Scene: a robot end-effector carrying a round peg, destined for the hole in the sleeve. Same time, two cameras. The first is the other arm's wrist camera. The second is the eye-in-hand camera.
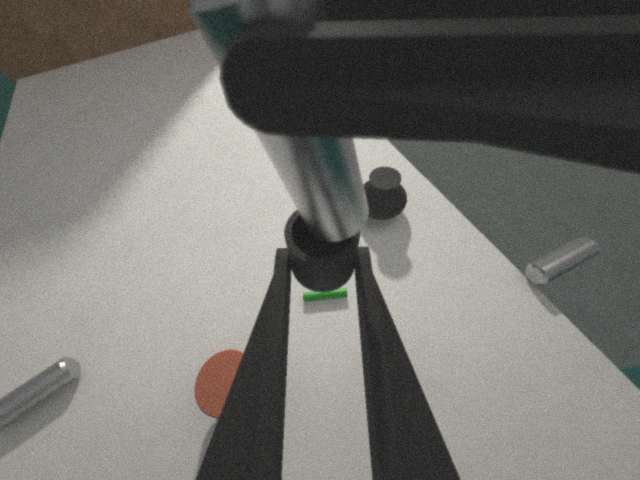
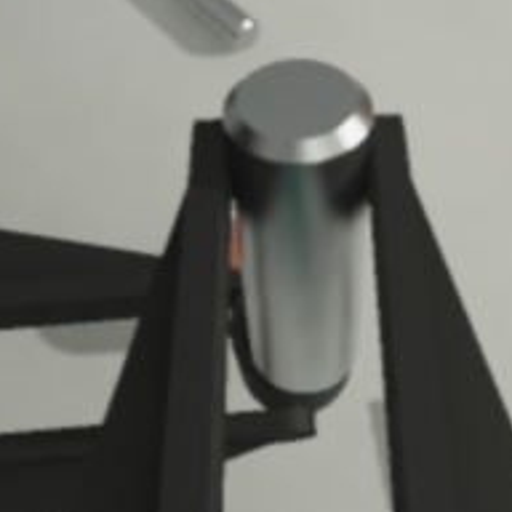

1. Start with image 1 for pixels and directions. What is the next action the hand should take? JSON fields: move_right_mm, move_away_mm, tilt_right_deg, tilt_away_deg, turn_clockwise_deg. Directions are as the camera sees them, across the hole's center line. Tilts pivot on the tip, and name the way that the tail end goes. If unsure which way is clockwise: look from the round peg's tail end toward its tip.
{"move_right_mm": -5.1, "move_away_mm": -2.2, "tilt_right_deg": 15, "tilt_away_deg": 0, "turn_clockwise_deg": 0}
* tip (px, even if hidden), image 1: [337, 218]
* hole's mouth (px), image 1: [322, 230]
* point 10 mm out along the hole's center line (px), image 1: [321, 212]
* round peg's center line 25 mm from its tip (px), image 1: [316, 160]
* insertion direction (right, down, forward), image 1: [0.02, 0.54, 0.84]
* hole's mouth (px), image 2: [293, 326]
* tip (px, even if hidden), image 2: [305, 346]
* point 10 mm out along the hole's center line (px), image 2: [292, 310]
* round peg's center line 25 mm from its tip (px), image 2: [302, 268]
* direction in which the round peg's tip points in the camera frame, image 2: [0.01, 0.74, 0.67]
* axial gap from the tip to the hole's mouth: 4 mm
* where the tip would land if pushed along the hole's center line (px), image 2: [305, 352]
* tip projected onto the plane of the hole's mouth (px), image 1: [337, 225]
